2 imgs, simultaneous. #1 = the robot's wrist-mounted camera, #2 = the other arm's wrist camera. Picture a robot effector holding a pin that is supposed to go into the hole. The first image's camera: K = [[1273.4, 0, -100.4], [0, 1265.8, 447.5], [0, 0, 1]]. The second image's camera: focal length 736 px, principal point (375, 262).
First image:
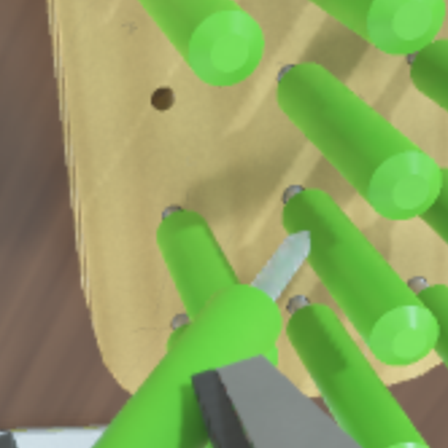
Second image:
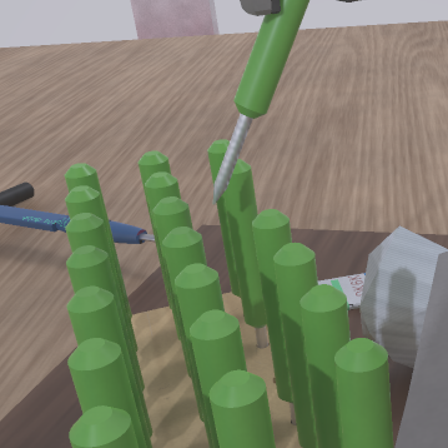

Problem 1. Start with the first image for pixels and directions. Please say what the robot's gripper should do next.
Tilt the pin's tail end 28 degrees right and 4 degrees up in the image, pivoting on its leading end. Shift the pin 8.9 mm left and 2.9 mm up in the image. Then slide it straight in.
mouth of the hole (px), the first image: (163, 98)
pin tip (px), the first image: (307, 231)
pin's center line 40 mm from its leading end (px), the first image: (188, 394)
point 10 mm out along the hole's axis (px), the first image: (174, 116)
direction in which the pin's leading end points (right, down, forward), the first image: [0.50, -0.49, 0.72]
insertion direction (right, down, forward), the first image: [0.03, -0.49, 0.87]
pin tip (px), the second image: (213, 204)
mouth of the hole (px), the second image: (279, 379)
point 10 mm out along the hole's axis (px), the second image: (274, 347)
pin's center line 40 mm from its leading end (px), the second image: (276, 36)
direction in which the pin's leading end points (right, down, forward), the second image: [-0.40, 0.88, 0.27]
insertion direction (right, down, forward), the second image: [0.06, 0.89, 0.46]
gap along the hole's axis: 48.8 mm
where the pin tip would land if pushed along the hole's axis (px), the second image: (244, 378)
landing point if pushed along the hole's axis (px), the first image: (222, 119)
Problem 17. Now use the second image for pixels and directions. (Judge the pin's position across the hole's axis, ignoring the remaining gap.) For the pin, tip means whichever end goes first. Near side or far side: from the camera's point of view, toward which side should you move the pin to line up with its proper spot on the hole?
Near side
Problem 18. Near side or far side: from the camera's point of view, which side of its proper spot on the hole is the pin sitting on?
Far side
